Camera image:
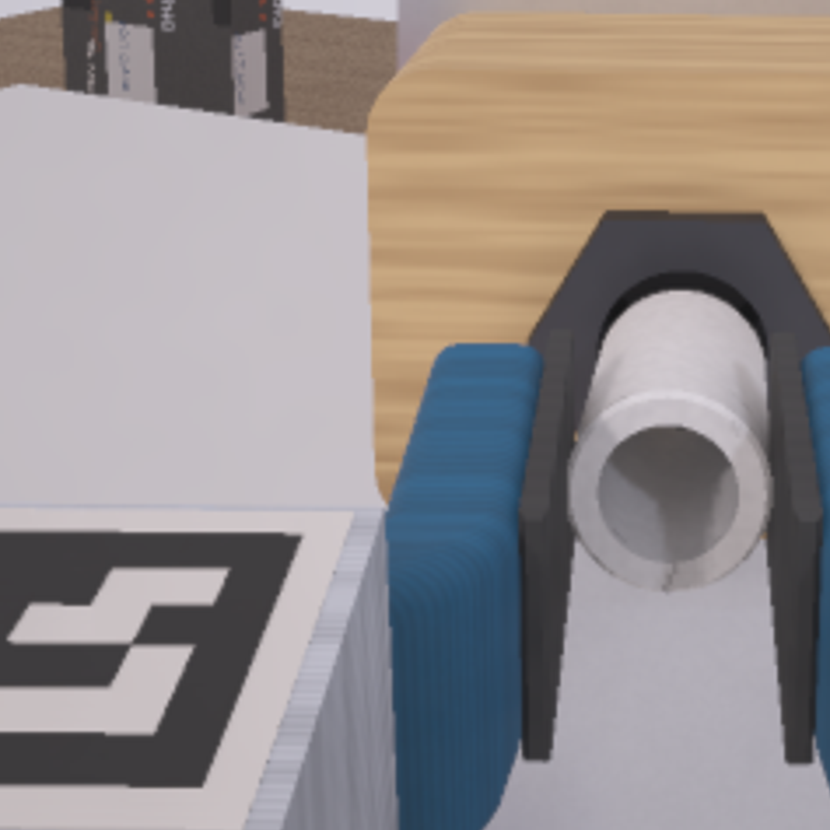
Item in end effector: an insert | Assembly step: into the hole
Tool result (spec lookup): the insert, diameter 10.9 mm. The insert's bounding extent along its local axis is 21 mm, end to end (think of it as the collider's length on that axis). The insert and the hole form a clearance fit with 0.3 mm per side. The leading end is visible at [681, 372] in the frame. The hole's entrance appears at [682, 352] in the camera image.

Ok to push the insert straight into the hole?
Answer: No. Swing the insert's back end 6° farther from the camera, pivoting on its leading end. Then slide it straight in.

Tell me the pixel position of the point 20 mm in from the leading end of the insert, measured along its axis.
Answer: [668, 490]

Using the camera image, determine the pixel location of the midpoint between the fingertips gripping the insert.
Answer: [671, 436]

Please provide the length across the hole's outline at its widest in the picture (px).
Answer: 171 px

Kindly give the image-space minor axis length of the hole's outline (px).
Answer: 160 px

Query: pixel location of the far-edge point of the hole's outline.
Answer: [679, 432]

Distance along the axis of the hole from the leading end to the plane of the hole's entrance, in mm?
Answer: 4.0 mm
